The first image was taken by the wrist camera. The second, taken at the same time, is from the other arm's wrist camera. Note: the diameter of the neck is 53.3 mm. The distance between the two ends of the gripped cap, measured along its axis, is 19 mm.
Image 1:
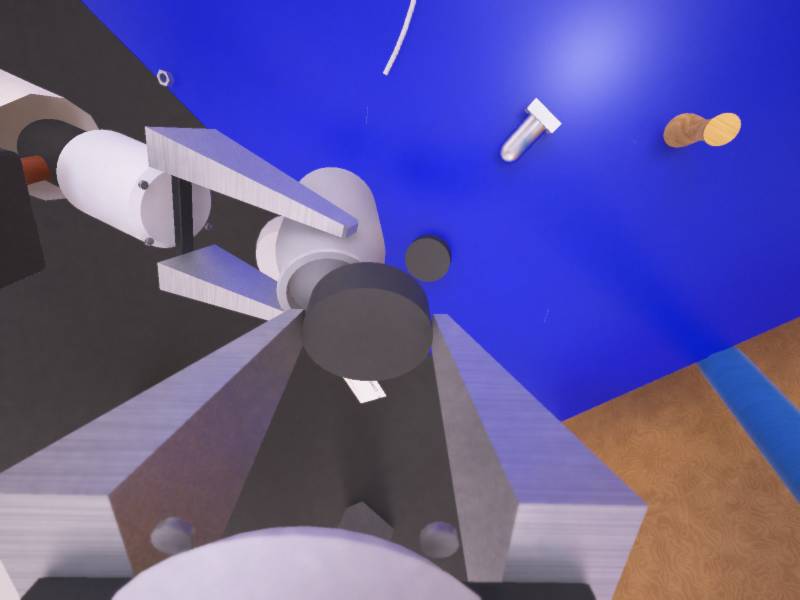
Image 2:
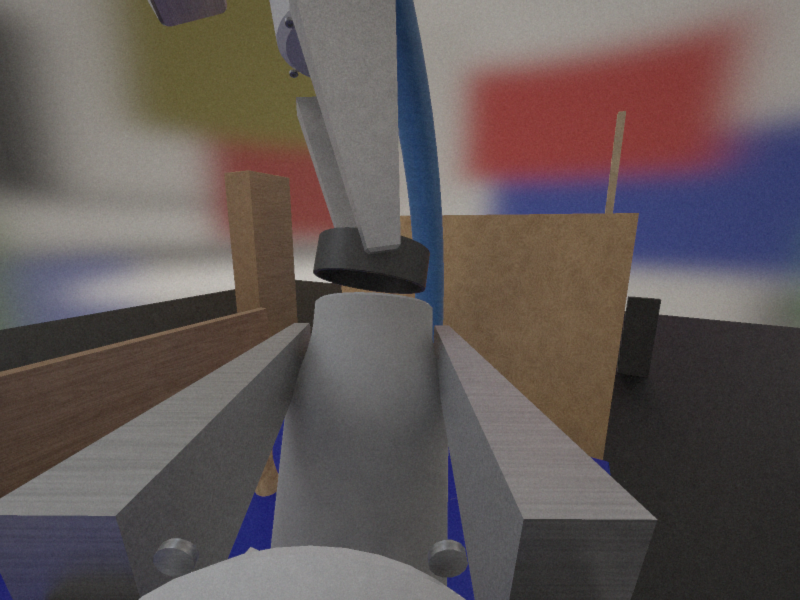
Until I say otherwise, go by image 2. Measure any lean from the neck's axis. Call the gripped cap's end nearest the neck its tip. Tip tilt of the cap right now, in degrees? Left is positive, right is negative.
+5°

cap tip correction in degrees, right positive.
5

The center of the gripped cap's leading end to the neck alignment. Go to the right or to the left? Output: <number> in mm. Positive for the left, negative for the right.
-3

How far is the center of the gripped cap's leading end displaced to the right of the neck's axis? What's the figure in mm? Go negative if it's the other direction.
-3

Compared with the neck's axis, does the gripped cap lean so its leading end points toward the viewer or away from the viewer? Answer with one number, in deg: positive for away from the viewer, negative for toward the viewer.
5

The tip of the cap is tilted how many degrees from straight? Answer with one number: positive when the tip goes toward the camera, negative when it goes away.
-5°

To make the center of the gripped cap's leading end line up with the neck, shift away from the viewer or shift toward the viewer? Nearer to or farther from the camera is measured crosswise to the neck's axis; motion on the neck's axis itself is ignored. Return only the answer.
toward
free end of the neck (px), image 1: [329, 295]
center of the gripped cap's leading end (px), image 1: [369, 312]
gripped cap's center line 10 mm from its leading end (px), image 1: [368, 325]
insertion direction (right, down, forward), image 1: [-0.14, -0.57, 0.81]
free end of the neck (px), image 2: [374, 305]
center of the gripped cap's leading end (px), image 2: [369, 282]
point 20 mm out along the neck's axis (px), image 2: [377, 263]
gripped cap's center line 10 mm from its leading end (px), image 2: [372, 264]
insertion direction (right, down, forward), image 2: [-0.04, 0.98, -0.21]
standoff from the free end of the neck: 16 mm
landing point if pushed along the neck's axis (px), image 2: [367, 312]
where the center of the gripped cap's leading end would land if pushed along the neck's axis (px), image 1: [367, 294]
